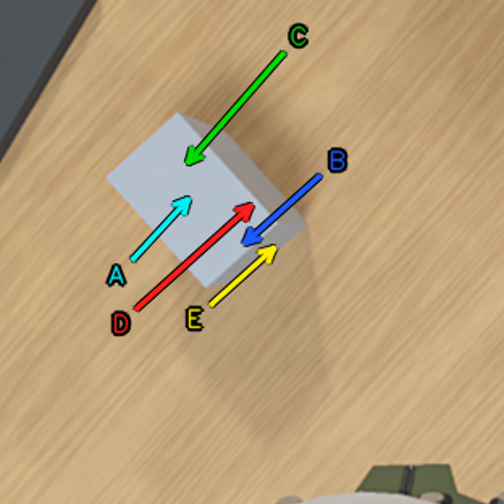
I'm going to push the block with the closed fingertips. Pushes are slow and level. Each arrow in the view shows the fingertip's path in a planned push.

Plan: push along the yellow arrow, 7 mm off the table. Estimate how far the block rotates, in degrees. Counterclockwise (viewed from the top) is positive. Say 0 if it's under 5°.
36
